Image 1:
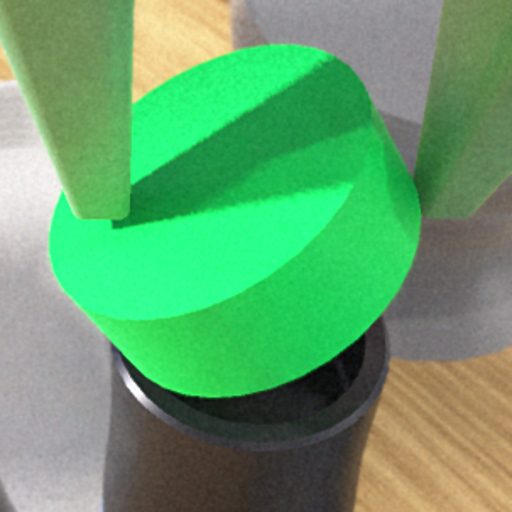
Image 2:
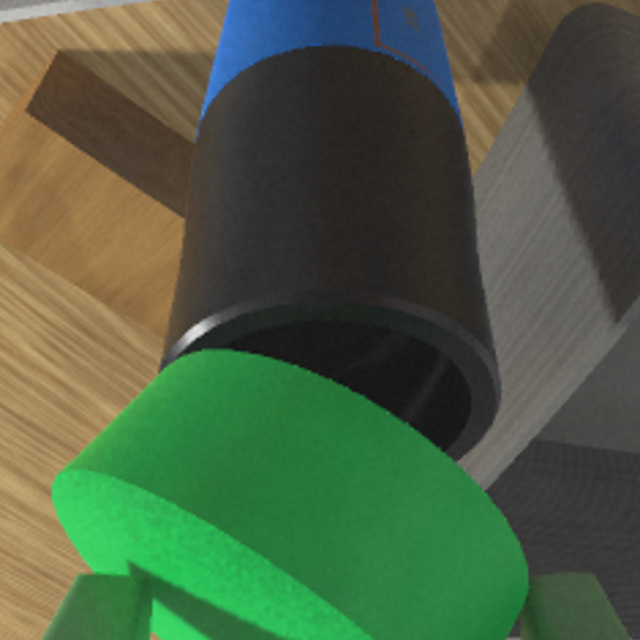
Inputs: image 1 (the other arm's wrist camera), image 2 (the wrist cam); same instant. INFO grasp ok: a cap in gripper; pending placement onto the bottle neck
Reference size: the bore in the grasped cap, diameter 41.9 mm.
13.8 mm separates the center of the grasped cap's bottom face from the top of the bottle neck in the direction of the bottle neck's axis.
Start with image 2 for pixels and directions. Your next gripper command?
Swing the cap's back end 31° right, pivoting on its leading end. Shift the cap 2 mm to the far side. Then guide it straight on.
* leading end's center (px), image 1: [258, 254]
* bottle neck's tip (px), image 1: [250, 328]
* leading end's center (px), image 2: [328, 509]
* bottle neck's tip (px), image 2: [328, 414]
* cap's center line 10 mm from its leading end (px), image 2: [275, 580]
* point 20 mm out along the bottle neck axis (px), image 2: [328, 567]
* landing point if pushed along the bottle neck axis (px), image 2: [328, 406]
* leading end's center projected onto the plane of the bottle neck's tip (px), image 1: [249, 320]
